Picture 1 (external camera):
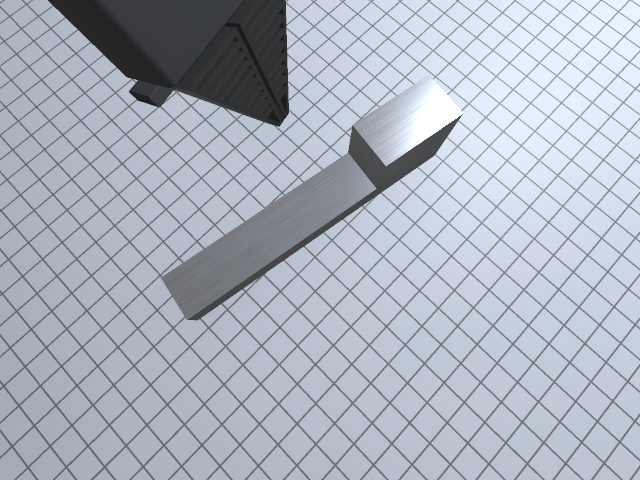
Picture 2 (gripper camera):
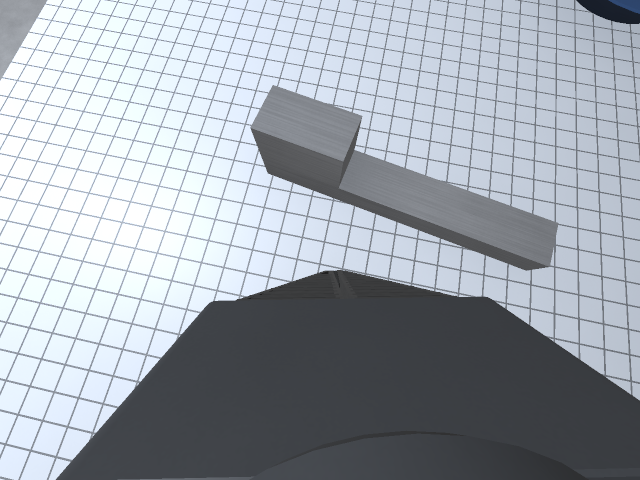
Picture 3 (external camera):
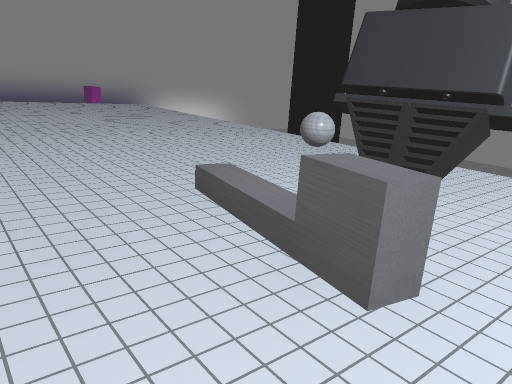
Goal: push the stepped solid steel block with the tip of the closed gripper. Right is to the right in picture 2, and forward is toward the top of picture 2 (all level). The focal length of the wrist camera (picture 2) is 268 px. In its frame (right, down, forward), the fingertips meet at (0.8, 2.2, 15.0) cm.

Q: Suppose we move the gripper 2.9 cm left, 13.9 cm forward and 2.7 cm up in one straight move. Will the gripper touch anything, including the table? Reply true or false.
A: true
